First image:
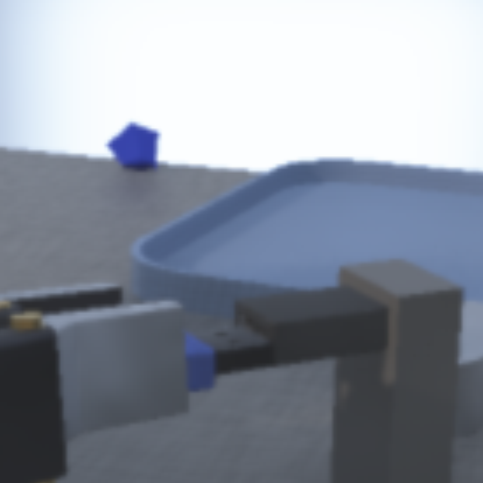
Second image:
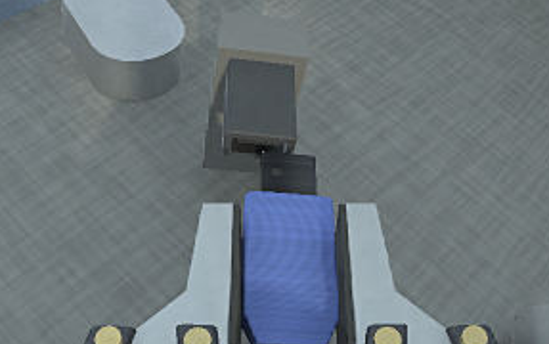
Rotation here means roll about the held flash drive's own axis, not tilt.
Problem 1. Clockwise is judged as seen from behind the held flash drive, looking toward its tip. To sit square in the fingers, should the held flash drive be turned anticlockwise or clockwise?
anticlockwise
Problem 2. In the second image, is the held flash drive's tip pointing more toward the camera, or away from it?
away
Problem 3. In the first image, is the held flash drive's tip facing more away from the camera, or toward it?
away
